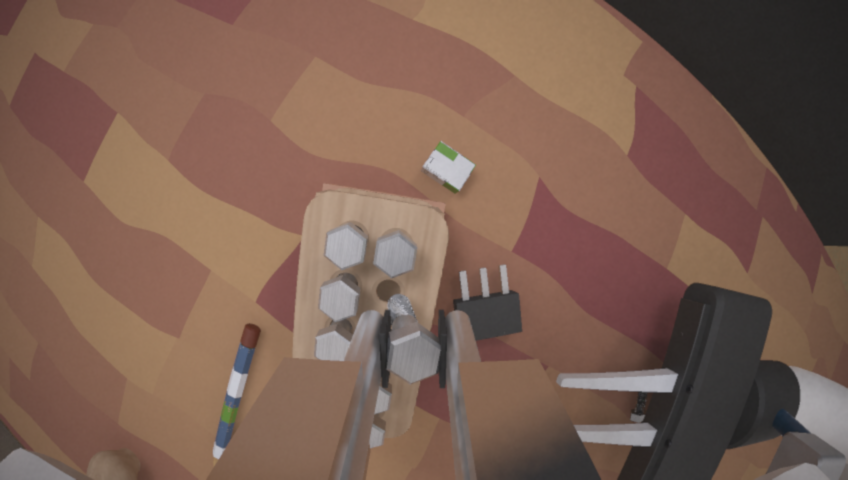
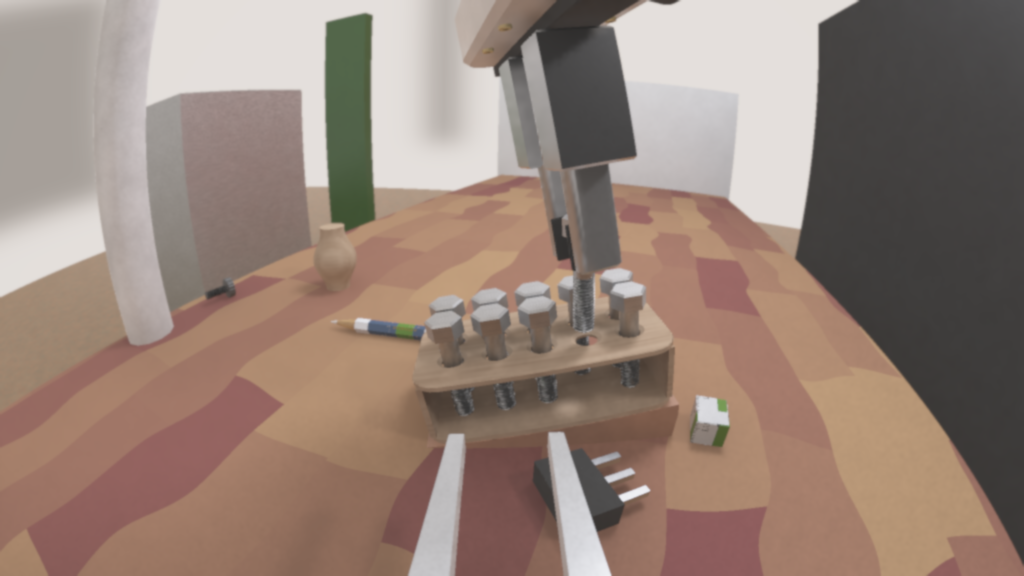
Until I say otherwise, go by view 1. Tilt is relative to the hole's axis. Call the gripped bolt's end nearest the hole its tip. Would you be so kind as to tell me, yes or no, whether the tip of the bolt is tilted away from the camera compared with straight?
Yes

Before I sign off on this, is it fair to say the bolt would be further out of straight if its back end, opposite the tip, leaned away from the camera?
No

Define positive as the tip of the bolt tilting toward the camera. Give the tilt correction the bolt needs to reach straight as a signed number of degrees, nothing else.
3

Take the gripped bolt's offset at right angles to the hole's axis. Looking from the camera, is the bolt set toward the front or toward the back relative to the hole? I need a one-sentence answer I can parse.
It is set toward the back.

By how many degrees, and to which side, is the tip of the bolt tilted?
5° to the left

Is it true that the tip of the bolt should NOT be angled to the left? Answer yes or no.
yes

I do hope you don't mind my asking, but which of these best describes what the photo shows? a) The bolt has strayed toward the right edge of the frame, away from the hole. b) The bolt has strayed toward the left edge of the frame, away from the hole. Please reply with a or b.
a

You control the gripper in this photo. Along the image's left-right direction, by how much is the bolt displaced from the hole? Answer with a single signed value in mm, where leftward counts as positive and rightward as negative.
-5 mm

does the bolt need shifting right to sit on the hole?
no
